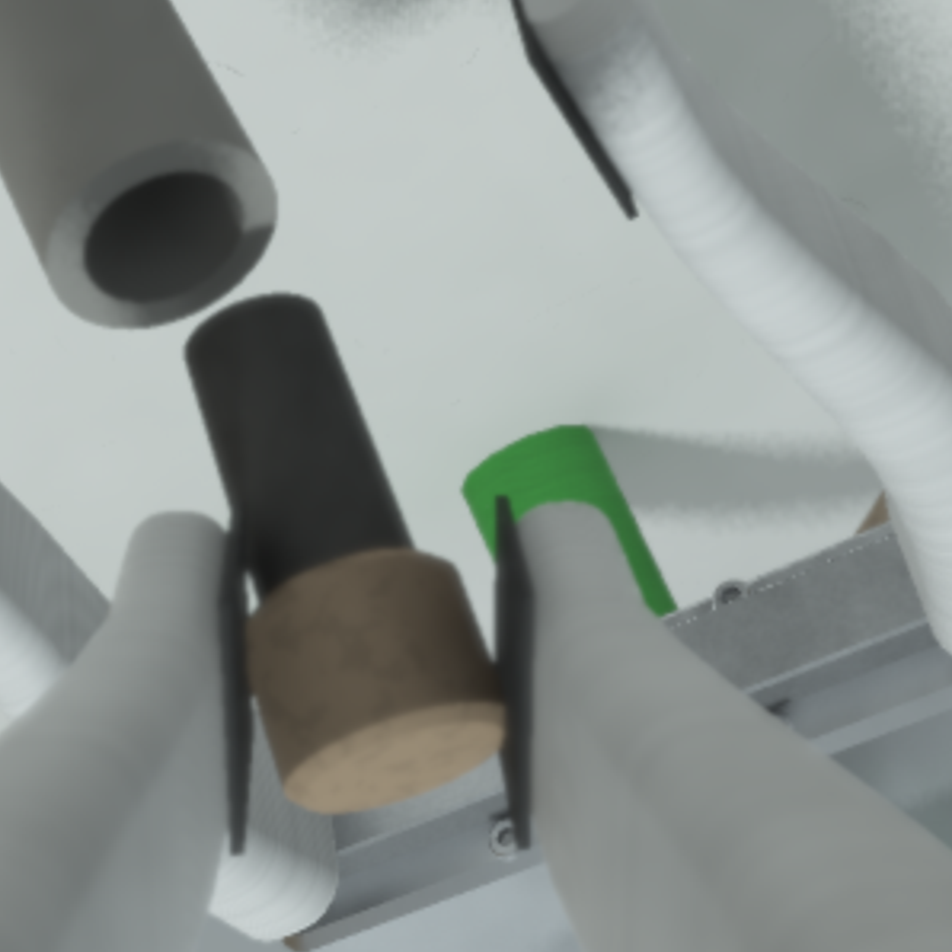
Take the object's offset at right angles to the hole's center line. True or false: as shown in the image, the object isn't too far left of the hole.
True
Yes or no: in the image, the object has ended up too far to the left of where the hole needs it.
No
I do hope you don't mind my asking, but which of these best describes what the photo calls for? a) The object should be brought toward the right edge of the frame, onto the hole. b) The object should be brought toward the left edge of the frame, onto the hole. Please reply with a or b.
b
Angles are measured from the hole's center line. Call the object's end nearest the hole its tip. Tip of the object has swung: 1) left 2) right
2
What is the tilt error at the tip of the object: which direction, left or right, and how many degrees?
Right, 7°
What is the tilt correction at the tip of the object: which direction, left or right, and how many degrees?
Left, 7°
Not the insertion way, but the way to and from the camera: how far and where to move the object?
9 mm closer to the camera
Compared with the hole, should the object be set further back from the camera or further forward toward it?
Further forward
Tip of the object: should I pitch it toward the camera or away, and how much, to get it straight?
Away, 8°
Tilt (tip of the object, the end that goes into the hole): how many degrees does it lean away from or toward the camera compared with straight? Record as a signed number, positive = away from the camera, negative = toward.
-8°
